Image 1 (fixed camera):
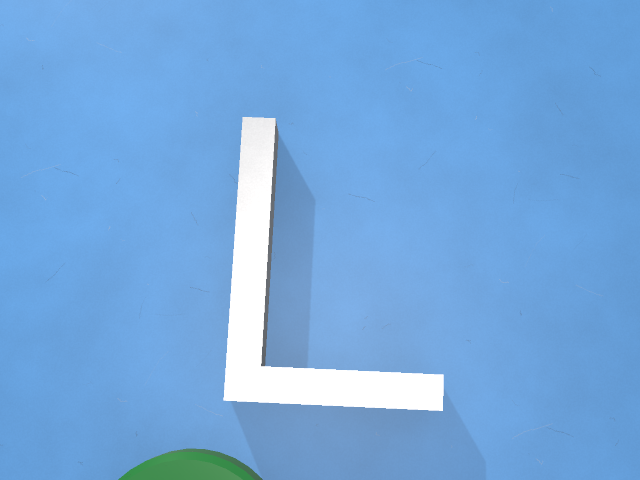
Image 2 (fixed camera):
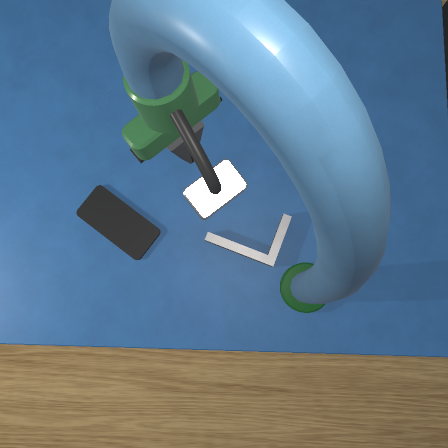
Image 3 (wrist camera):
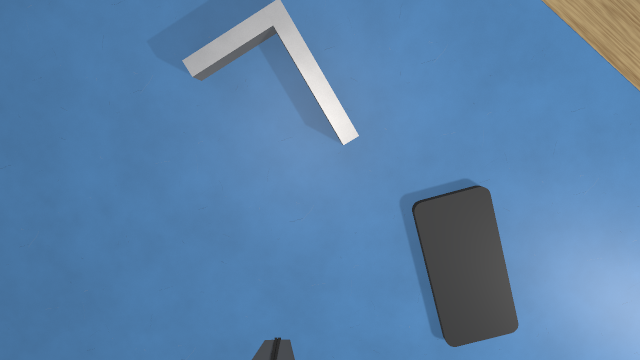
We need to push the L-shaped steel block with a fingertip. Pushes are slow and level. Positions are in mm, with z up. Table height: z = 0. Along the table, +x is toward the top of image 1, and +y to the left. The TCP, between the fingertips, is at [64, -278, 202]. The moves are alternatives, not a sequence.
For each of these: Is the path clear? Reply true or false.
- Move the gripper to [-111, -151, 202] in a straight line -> true
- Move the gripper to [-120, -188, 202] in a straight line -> true
